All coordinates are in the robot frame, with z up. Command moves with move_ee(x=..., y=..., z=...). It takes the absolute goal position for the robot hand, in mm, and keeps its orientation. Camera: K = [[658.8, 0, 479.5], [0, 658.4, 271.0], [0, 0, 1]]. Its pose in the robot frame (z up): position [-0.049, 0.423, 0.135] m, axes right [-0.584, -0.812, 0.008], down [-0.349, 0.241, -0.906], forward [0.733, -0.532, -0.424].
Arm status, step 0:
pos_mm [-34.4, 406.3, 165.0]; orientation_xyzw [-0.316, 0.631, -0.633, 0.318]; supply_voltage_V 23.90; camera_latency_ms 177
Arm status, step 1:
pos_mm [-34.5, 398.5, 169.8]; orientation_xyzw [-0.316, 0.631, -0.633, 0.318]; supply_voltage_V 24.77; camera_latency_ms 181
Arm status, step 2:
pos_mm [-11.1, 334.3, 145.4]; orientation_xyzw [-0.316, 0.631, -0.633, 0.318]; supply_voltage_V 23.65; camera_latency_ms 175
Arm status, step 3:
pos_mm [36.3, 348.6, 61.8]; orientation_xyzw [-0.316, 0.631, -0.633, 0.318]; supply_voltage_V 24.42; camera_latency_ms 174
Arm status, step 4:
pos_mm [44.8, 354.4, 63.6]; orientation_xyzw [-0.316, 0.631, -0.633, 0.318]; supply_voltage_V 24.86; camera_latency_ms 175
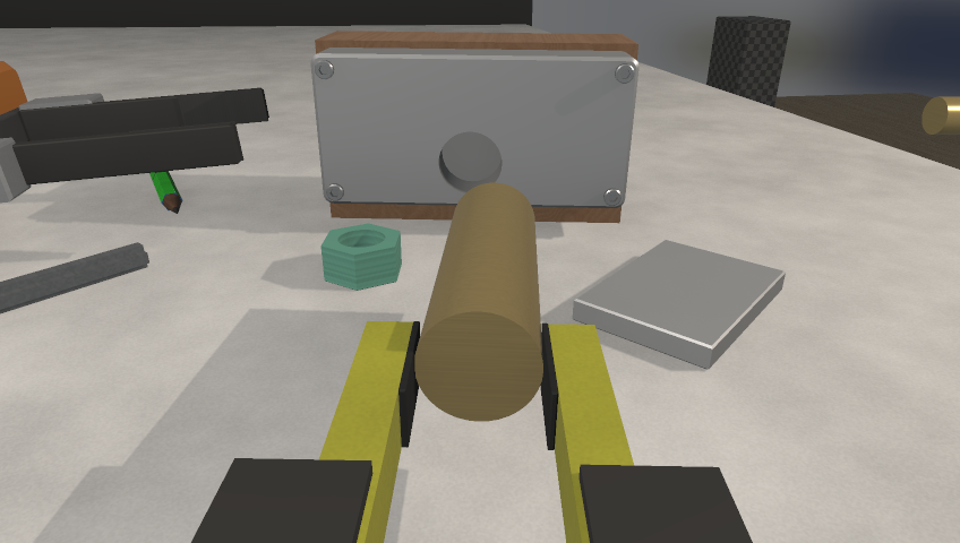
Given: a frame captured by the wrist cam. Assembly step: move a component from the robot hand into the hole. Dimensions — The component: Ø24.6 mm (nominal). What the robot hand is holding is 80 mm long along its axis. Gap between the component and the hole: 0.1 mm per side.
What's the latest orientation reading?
[-0.316, 0.631, -0.633, 0.318]
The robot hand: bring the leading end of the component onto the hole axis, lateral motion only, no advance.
move_ee(x=50.8, y=362.3, z=62.9)
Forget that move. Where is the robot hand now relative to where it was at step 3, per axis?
[8.5, 5.8, 1.8]
